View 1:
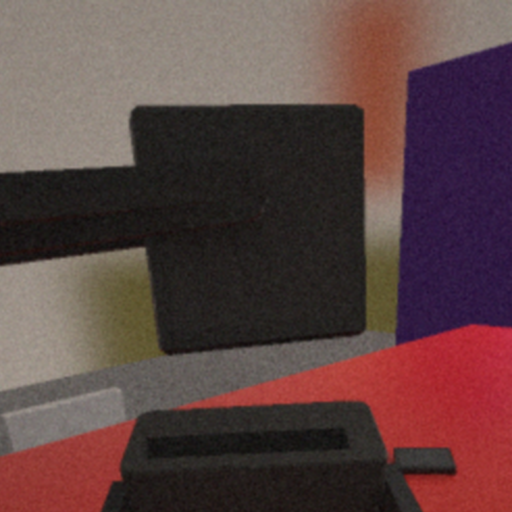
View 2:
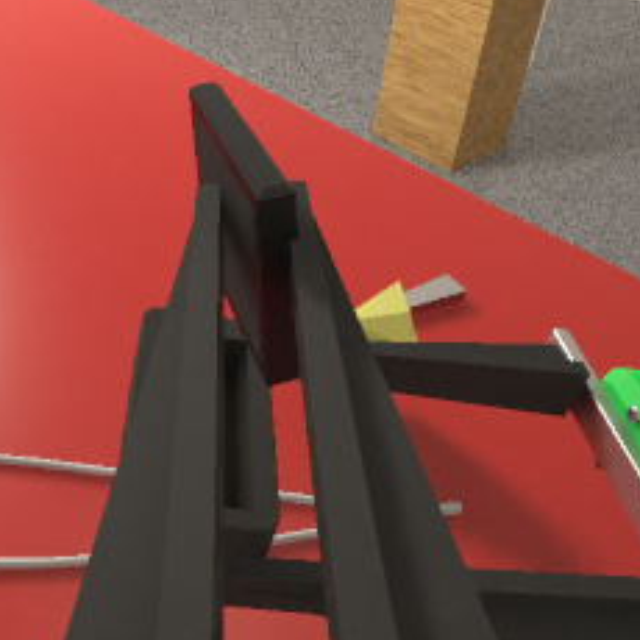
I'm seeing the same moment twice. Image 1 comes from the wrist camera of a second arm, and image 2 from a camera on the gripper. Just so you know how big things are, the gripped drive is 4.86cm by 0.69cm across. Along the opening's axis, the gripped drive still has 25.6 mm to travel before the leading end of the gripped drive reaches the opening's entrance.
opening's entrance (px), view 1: [244, 442]
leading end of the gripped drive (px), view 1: [264, 345]
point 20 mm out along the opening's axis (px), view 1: [238, 369]
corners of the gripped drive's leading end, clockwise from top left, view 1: [166, 354], [351, 335], [358, 335], [168, 355]
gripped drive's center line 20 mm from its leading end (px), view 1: [258, 252]
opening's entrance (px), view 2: [225, 412]
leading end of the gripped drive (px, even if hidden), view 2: [247, 313]
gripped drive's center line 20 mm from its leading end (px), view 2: [242, 242]
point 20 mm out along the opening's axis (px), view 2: [243, 350]
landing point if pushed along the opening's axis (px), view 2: [224, 392]
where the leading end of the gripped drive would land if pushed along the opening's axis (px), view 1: [269, 441]
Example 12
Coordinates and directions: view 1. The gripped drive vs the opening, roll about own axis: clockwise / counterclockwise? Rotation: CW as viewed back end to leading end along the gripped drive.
counterclockwise
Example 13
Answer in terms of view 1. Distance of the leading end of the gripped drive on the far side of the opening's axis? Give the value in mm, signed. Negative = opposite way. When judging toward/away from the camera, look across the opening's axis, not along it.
0
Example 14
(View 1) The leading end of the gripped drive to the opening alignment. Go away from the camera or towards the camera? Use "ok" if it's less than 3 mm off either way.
ok
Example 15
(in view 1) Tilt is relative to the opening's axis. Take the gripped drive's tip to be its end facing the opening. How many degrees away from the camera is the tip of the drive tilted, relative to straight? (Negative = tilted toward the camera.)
-15.6°
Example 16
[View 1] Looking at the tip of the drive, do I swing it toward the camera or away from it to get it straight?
Away
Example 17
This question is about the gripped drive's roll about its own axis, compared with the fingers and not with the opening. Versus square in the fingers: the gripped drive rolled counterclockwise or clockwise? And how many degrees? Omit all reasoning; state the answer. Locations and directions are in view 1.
16.1 deg counterclockwise
